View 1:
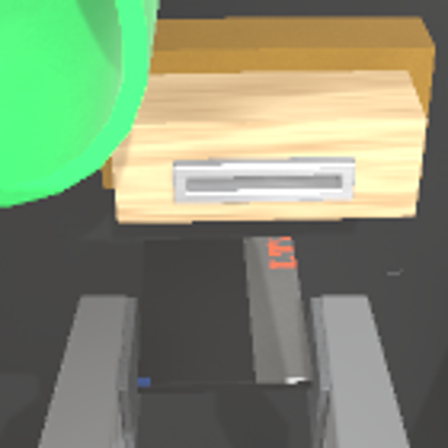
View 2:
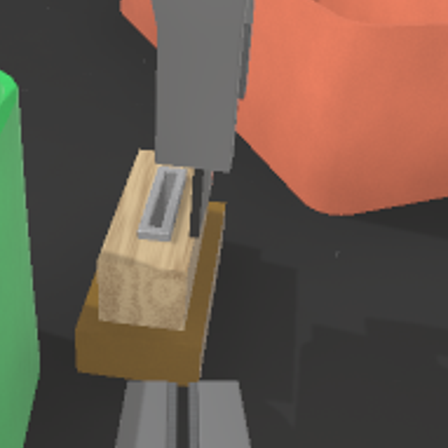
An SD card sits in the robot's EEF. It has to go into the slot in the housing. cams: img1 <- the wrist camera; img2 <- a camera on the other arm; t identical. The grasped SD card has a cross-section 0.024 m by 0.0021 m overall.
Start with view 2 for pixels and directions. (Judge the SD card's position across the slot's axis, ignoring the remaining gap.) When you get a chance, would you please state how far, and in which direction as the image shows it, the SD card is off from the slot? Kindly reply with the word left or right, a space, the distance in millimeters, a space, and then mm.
right 8.6 mm
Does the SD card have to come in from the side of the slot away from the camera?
No
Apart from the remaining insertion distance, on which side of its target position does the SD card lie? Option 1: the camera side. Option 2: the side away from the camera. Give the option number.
1
